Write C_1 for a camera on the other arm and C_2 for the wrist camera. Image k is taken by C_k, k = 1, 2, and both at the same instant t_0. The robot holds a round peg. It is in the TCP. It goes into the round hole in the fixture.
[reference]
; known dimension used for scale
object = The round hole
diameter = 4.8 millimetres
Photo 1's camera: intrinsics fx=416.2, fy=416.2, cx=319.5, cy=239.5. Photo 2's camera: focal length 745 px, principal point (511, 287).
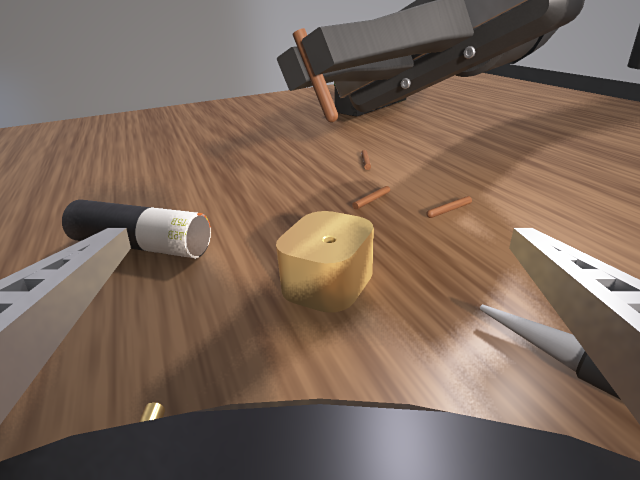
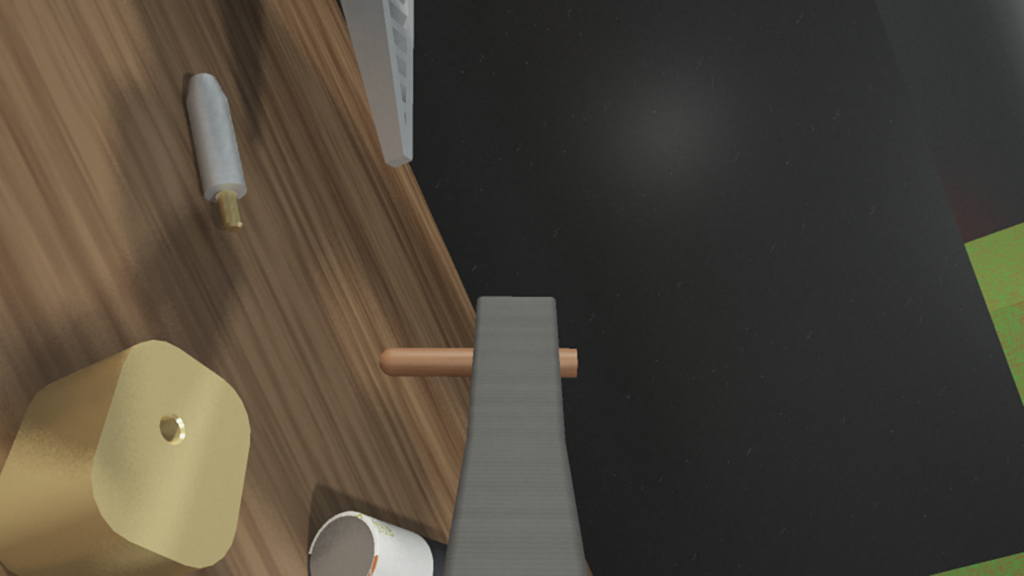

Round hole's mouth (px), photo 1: (329, 239)
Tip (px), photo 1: (333, 121)
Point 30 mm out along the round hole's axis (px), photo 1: (326, 164)
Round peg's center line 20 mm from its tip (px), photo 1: (311, 63)
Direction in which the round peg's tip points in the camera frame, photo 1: [0.38, 0.90, 0.19]
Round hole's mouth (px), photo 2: (172, 428)
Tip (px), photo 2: (379, 362)
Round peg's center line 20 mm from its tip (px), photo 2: (508, 362)
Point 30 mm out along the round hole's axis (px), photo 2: (313, 372)
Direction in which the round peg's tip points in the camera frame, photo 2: [-1.00, 0.00, 0.01]
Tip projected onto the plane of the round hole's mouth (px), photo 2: (161, 448)
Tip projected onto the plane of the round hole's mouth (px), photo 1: (337, 234)
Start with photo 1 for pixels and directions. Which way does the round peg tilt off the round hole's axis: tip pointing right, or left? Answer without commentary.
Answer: Right
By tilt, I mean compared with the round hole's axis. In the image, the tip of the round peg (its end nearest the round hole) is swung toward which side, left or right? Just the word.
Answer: right
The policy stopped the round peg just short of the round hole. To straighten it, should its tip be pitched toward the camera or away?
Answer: Its tip should be pitched away from the camera.
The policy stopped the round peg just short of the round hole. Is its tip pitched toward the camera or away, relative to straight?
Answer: Its tip is pitched toward the camera.
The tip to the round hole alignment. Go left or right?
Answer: Left
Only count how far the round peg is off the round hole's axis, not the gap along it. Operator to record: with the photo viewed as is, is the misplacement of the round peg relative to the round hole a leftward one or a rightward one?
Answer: Rightward
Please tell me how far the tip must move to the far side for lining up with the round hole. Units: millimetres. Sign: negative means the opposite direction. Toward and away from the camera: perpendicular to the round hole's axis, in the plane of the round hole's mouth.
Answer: -3.5
